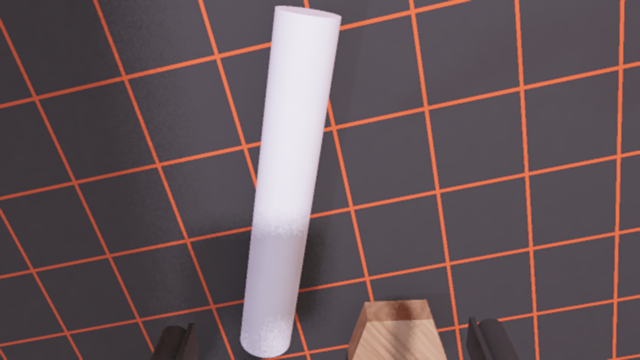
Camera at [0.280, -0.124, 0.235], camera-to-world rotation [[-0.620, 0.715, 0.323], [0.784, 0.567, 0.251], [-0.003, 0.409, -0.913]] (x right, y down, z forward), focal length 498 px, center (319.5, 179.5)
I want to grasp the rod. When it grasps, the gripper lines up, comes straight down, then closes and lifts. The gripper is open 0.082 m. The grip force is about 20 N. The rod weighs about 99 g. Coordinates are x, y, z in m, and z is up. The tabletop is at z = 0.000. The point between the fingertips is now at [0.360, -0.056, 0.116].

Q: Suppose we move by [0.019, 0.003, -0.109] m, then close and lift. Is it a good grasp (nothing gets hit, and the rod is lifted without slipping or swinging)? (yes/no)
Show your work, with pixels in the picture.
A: Open fingertips: [229, 215] and [387, 211]
Their height above the table: 0.007 m
Way in: clear.
The fingers overlap it by 0.021 m from their tips.
Width at the pads: 0.029 m
Once gripped, the pads press on it about 5° from head-on.
Weight: about 99 g
Center of mass: [283, 199], 0.012 m horizontally from the middle of where it's gripped
The pads can hold that.
Answer: yes
